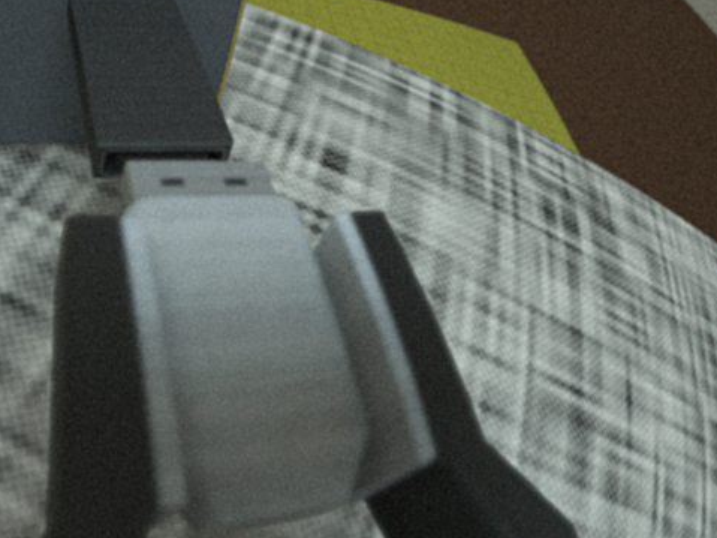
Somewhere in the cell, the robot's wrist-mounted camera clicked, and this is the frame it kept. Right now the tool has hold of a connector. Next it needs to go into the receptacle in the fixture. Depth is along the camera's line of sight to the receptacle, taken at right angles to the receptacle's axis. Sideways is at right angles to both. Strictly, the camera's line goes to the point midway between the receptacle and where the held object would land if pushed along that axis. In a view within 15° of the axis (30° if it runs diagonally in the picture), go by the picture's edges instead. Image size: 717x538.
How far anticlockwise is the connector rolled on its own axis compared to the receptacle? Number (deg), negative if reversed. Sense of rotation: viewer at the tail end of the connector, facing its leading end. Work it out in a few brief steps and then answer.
Across its leading end, its midline runs from (122, 171) to (259, 172)
Matched to the receptacle, that would run from (122, 173) to (259, 170)
So it's rolled about 2° clockwise
=> -2
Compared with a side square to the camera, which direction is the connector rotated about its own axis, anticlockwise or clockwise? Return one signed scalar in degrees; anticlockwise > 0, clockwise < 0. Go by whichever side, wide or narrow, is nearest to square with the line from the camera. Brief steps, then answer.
Across its leading end, its midline runs from (122, 171) to (259, 172)
Square to the camera, that would run from (124, 192) to (262, 150)
So it's rolled about 25° clockwise
=> -25
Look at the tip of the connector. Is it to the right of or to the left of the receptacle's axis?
right
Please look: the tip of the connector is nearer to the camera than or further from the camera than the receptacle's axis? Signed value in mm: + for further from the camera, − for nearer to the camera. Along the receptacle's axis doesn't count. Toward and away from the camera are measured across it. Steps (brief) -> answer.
Leading end at (193, 172), receptacle at (164, 161)
Gap along the axis ≈ 12.4 mm
Pushed straight in, it lands at (173, 106)
Its miss has a component of 51.0 px nearer to the camera
Scale that way ≈ 4.93 px/mm
Offset = 51.0 / 4.93 = 10.3 mm
=> -10.3
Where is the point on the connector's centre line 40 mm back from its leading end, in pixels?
(270, 503)
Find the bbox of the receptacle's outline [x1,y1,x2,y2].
[102, 150, 225, 173]
